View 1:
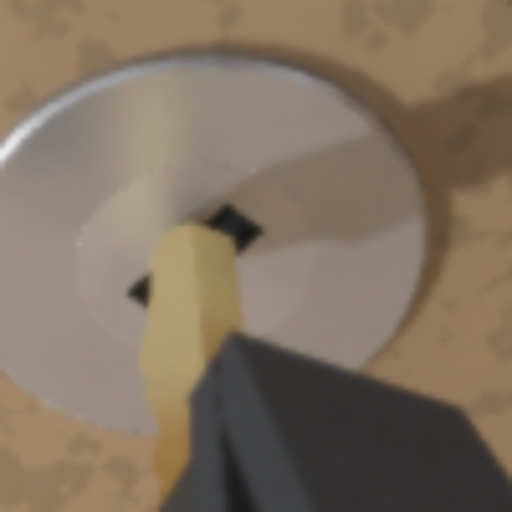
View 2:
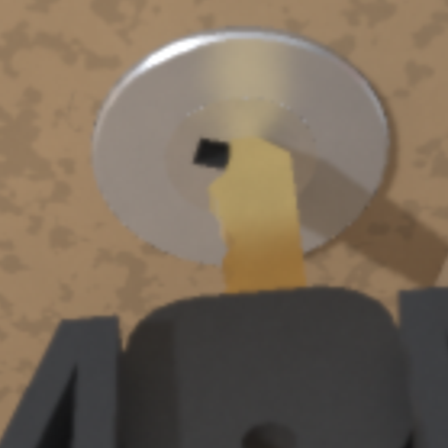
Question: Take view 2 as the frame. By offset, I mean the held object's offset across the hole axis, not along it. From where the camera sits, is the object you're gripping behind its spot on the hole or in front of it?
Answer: In front
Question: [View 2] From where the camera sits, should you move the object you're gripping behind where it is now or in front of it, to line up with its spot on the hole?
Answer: Behind
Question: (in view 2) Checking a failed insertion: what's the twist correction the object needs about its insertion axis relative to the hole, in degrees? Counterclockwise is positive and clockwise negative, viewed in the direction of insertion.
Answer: -19°
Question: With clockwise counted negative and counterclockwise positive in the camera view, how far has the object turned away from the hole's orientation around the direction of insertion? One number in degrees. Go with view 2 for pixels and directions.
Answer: +19°
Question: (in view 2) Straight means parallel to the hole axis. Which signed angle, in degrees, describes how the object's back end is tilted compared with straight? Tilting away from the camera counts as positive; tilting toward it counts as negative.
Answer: -3°
